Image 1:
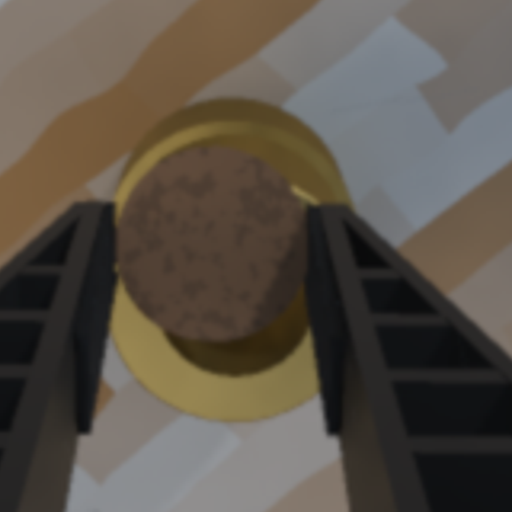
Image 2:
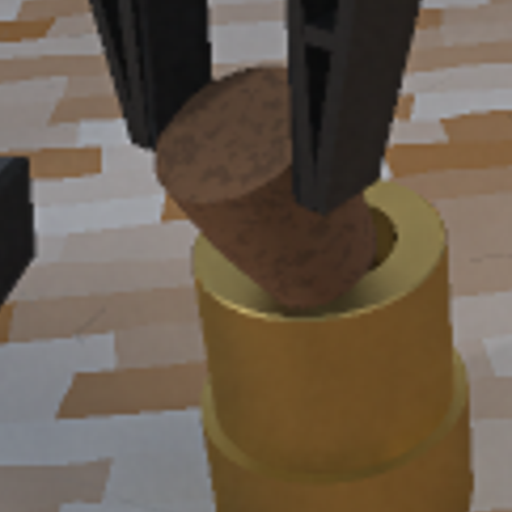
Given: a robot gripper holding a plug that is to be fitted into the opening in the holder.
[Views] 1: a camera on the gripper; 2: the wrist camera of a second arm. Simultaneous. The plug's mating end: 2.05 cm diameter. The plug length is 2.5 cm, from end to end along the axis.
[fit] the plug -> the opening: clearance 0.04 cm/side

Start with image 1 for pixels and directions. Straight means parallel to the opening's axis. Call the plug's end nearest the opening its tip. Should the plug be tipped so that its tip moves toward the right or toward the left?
Its tip should move toward the right.
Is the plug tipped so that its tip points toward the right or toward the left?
Its tip points toward the left.
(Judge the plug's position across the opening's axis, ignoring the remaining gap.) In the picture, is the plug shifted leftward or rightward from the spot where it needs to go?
It's shifted leftward.
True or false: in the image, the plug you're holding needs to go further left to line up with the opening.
False
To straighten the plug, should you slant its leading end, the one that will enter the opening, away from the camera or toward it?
toward
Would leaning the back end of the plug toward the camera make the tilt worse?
Yes
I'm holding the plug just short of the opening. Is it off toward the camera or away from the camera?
It's off toward the camera.
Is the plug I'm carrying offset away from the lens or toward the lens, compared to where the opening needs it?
It's offset toward the lens.
